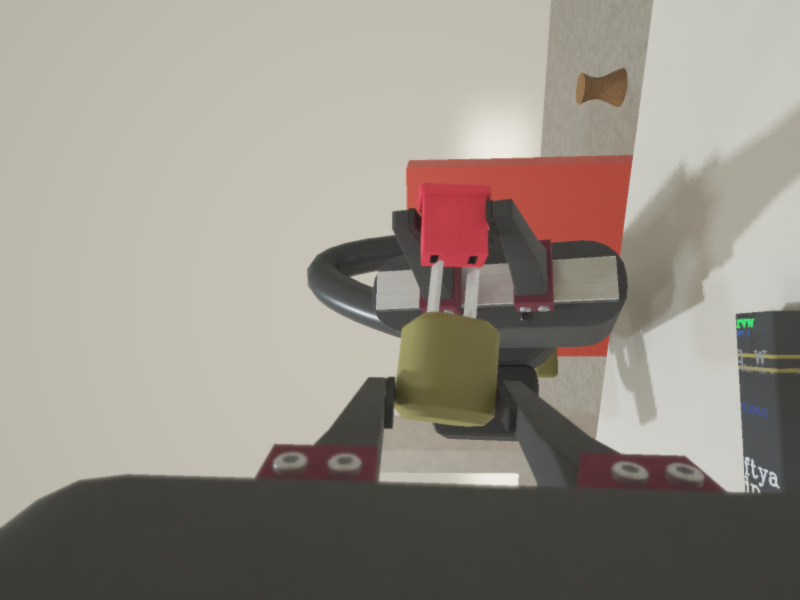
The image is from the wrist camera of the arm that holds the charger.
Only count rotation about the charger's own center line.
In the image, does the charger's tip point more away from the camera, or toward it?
Away

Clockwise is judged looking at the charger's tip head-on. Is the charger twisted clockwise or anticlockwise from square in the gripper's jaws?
Anticlockwise

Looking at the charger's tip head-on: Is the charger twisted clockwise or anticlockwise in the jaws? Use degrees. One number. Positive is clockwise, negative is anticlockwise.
-18
